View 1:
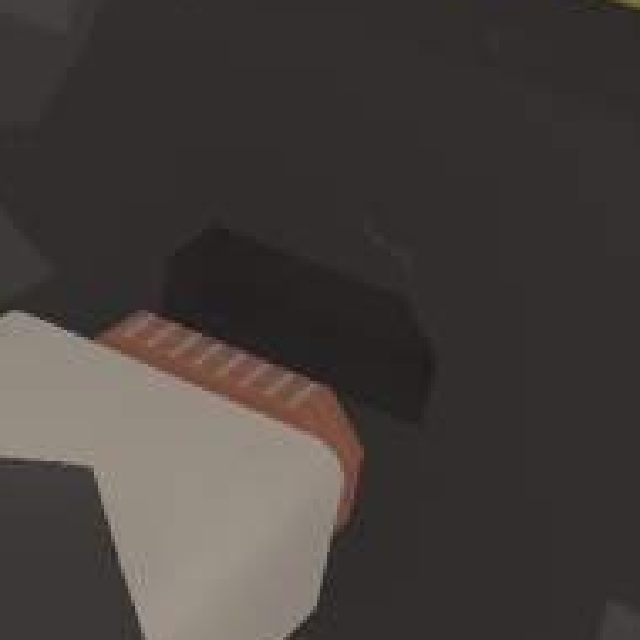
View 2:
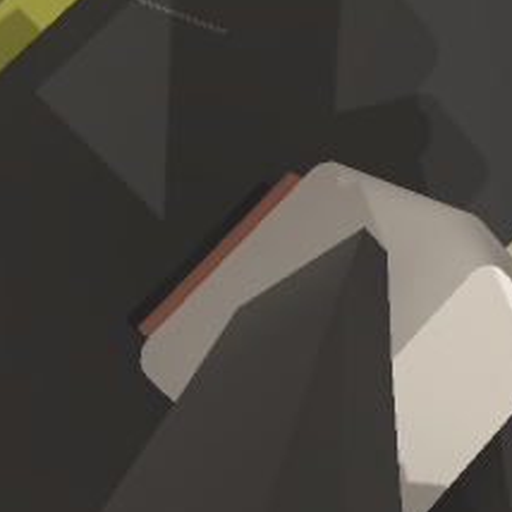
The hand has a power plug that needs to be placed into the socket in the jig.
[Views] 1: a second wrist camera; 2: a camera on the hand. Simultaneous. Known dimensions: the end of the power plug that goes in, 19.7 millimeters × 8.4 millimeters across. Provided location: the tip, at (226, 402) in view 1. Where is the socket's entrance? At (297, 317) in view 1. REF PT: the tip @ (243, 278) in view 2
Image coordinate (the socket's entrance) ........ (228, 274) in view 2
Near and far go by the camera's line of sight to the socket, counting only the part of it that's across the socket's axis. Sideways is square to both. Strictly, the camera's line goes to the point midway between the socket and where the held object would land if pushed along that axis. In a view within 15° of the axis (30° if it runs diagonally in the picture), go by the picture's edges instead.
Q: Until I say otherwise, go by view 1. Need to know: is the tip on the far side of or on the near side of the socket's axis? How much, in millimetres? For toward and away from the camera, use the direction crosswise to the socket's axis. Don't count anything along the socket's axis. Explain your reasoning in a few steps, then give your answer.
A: View 1: tip at (226, 402), socket at (297, 317)
View 2: tip at (243, 278), socket at (228, 274)
Let g be the gap along the axis, d the offset away from view 1's camera, and s the offset downward in view 1
s ≈ 1.3 mm
In view 1 it looks 7.0 mm out along the axis: 0.58 g + 0.82 d - 0.01 s = 7.0
In view 2 it looks 1.3 mm out along the axis: 0.38 g - 0.67 d - 0.63 s = 1.3
Solving: g = 9.2 mm, d = 2.1 mm
Answer: Far side, 2.1 mm
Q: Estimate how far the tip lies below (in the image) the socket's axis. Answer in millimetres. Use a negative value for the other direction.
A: 1.3
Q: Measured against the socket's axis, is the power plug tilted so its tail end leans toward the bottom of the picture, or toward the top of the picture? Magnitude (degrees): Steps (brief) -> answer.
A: Tip at (226, 402)
10 mm back along its center line: (147, 466)
If it were straight, that would be at (148, 468)
The difference has a component of 2.3 px toward the top of the picture
At about 16.56 px/mm, that's 2.3 / 16.56 = 0.1 mm
Its tail end leans asin(0.1 / 10) = 1° that way, so its tip points toward the bottom of the picture
Answer: Up, 1°
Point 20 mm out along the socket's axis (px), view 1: (148, 441)
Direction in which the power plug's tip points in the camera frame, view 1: [0.54, -0.34, 0.77]
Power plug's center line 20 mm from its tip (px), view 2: (325, 331)
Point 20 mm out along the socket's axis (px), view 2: (300, 323)
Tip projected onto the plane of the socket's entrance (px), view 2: (212, 257)
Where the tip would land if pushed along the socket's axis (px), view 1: (290, 348)
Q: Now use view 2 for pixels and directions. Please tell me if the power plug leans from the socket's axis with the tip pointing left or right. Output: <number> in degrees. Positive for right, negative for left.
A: -1
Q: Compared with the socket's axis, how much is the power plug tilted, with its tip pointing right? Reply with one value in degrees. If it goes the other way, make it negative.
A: -1
